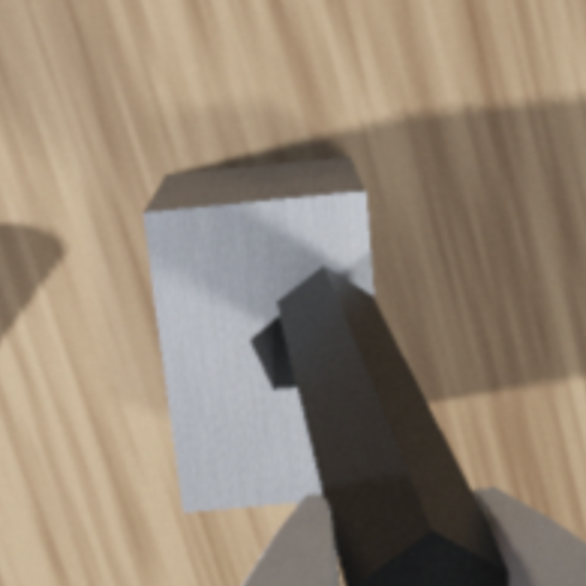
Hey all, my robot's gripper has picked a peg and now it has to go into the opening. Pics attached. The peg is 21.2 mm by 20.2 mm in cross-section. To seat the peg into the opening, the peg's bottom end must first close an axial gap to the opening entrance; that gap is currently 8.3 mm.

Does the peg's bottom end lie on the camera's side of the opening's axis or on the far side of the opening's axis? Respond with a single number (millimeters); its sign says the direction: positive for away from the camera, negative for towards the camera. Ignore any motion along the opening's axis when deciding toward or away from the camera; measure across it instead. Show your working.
Tip at (325, 313), opening at (298, 350)
Gap along the axis ≈ 8.3 mm
Pushed straight in, it lands at (323, 301)
Its miss has a component of 46.1 px towards the camera
Scale that way ≈ 4.14 px/mm
Offset = 46.1 / 4.14 = 11.1 mm
=> -11.1
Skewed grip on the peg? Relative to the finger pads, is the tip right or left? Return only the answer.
left
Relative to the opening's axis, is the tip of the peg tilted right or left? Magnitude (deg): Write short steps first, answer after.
Tip at (325, 313)
50 mm back along its center line: (364, 422)
If it were straight, that would be at (339, 409)
The difference has a component of 23.8 px right
At about 5.89 px/mm, that's 23.8 / 5.89 = 4.0 mm
Its tail end leans asin(4.0 / 50) = 5° that way, so its tip points left
=> left, 5 deg
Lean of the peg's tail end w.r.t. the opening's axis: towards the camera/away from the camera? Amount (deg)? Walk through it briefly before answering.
Tip at (325, 313)
50 mm back along its center line: (364, 422)
If it were straight, that would be at (339, 409)
The difference has a component of 16.1 px away from the camera
At about 5.45 px/mm, that's 16.1 / 5.45 = 3.0 mm
Its tail end leans asin(3.0 / 50) = 3° that way, so its tip points towards the camera
=> away, 3 deg
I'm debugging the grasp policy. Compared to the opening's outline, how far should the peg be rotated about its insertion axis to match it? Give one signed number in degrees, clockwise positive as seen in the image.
-3°
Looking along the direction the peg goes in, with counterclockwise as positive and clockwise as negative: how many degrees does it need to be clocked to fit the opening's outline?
3°
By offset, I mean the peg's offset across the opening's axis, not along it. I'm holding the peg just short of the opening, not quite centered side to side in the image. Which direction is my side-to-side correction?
Leftward.
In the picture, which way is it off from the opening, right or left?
right
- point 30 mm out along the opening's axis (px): (301, 404)
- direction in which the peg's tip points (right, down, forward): [-0.08, -0.28, 0.96]
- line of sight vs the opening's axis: 21 deg
